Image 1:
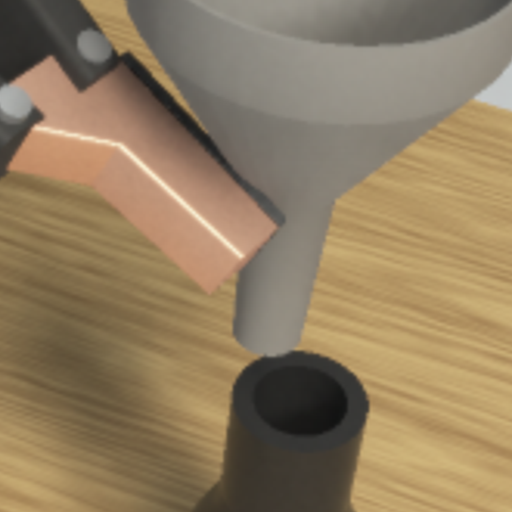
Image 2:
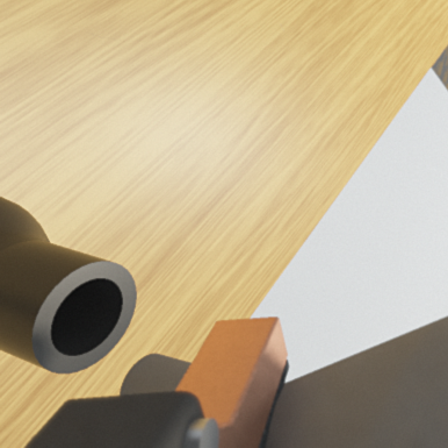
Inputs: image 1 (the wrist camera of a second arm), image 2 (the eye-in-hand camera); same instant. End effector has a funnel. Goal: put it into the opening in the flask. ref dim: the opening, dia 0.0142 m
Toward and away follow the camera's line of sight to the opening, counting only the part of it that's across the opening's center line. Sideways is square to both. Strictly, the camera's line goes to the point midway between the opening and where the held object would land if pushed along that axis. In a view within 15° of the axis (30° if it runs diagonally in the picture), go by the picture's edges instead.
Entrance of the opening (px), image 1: [300, 400]
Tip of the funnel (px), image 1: [267, 331]
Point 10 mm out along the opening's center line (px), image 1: [308, 353]
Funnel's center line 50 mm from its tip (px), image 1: [316, 36]
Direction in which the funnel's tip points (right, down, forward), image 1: [-0.07, 0.65, 0.75]
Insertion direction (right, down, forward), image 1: [-0.05, 0.64, 0.77]
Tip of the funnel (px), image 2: [144, 382]
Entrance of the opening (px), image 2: [88, 316]
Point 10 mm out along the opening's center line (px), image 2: [126, 330]
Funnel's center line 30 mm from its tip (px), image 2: [281, 433]
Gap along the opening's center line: 16.8 mm
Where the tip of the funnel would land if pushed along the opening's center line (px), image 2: [79, 356]
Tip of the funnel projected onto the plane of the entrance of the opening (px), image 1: [255, 411]
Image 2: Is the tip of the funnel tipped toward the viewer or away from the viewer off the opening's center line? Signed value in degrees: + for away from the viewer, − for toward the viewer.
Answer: 1
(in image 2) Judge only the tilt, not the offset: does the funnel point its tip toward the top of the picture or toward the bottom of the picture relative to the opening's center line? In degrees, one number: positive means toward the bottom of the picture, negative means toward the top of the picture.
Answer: 1
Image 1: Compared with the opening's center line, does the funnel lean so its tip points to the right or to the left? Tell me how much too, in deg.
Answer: Left, 1 degree
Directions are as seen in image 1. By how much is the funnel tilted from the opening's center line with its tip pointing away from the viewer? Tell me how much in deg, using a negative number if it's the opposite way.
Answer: -1
